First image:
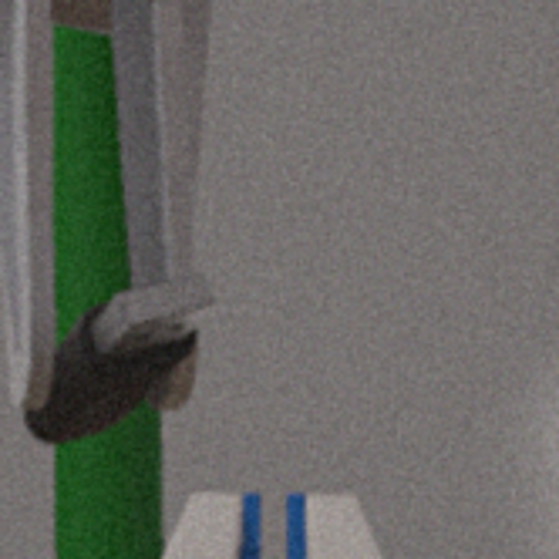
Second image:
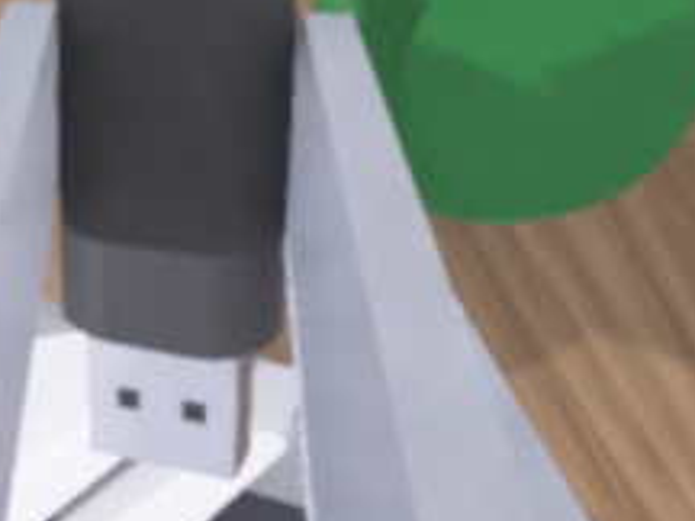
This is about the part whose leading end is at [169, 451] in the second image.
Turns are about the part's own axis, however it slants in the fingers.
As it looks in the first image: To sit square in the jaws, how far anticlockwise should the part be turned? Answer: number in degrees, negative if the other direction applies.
-18
